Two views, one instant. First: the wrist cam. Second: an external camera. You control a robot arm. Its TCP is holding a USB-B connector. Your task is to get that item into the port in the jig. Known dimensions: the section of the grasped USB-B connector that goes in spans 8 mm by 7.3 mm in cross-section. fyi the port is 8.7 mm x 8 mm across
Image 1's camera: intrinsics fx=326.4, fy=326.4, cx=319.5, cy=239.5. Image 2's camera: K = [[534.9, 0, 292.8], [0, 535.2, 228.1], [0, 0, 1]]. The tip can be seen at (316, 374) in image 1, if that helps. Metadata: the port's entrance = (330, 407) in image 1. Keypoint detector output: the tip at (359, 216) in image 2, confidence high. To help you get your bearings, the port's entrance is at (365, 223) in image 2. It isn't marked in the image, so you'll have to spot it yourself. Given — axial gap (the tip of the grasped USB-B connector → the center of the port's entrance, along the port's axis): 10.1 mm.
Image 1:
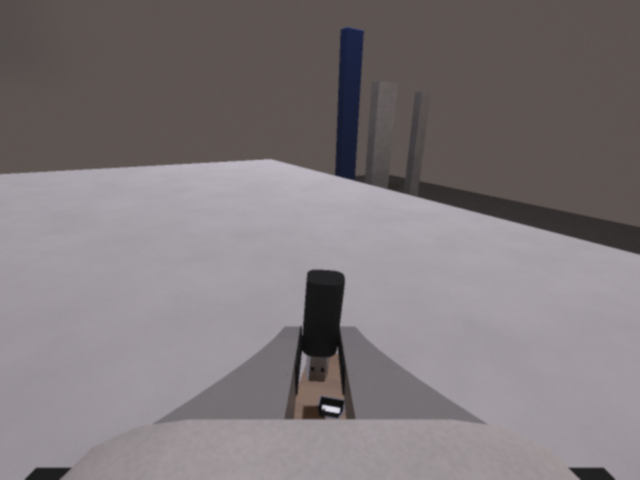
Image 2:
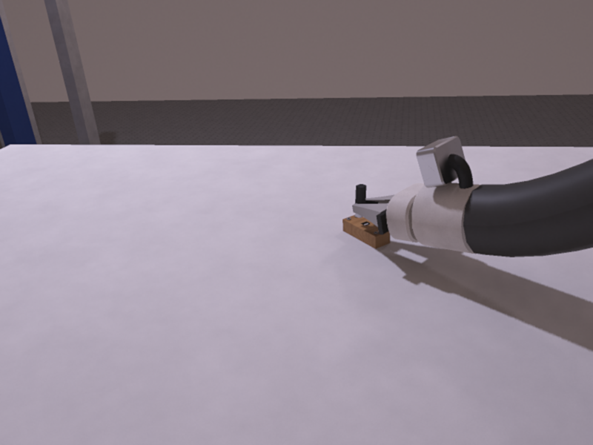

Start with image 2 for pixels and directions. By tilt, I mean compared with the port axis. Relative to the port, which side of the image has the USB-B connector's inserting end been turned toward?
Left
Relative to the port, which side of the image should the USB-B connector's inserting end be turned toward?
Right
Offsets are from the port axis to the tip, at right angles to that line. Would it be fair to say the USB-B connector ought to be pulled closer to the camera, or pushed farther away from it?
pushed
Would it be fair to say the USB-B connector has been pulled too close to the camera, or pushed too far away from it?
pulled
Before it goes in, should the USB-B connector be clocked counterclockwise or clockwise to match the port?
clockwise
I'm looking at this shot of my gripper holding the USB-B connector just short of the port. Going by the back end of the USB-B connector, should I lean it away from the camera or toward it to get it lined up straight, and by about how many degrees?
Toward the camera, 2°
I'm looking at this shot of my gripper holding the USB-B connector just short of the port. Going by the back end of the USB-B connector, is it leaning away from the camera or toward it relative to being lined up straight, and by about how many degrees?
Away from the camera, 2°
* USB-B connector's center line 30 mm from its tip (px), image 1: (323, 303)
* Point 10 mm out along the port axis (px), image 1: (331, 385)
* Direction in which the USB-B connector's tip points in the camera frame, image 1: [-0.08, 0.93, 0.36]
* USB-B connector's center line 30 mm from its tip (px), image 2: (360, 193)
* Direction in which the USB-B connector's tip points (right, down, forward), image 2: [0.01, 0.91, 0.42]
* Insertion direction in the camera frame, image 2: [0.06, 0.89, 0.45]
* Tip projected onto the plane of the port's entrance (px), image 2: (359, 224)
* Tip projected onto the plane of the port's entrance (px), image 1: (315, 395)
